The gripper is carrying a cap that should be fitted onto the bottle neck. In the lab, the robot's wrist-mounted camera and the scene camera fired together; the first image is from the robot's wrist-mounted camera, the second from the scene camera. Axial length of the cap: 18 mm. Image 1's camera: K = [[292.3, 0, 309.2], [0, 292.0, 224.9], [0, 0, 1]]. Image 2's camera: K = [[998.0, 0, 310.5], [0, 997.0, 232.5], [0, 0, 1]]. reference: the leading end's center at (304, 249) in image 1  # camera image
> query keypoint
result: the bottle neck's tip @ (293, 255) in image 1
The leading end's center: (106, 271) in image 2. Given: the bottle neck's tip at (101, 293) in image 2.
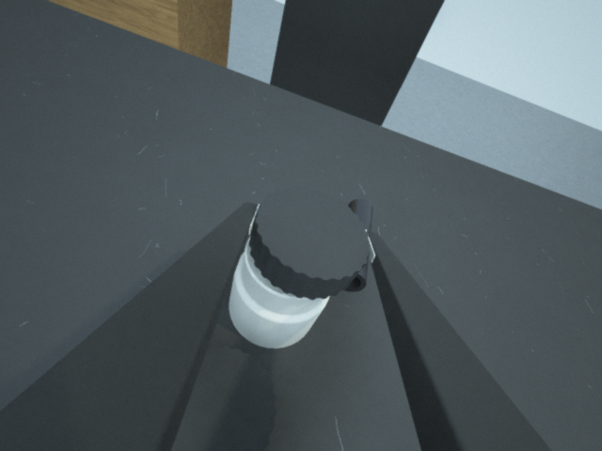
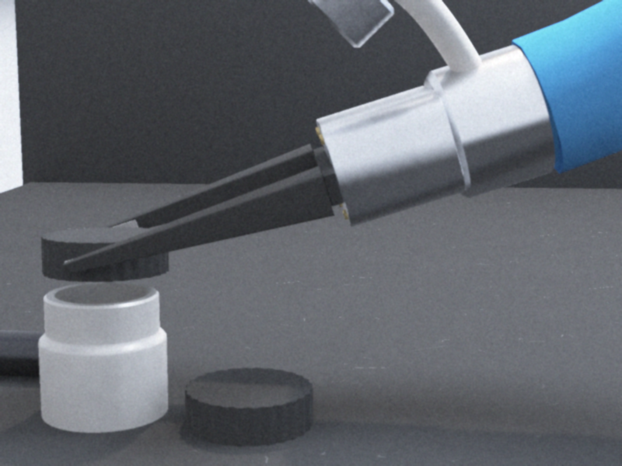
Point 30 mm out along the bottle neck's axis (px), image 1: (308, 219)
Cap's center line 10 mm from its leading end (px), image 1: (310, 237)
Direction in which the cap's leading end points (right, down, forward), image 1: [-0.32, 0.65, 0.69]
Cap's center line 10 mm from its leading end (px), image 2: (106, 250)
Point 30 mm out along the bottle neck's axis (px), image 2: (99, 231)
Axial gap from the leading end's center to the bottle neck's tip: 10 mm
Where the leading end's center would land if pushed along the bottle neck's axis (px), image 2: (107, 291)
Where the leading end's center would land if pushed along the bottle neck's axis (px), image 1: (299, 259)
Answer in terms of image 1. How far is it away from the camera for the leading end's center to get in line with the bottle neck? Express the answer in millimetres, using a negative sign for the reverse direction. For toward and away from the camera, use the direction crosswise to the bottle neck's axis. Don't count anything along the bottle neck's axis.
1
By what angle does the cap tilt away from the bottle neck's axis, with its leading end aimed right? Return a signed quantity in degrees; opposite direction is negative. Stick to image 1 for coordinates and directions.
-2
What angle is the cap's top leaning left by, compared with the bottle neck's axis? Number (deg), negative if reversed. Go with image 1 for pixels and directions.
-2
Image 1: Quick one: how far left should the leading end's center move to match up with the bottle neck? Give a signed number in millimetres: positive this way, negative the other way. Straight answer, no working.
4
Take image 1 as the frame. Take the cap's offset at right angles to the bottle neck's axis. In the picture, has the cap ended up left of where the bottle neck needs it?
No
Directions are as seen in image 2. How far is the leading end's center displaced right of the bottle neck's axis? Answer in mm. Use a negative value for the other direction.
2
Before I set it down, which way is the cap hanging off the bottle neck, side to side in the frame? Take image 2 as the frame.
Right
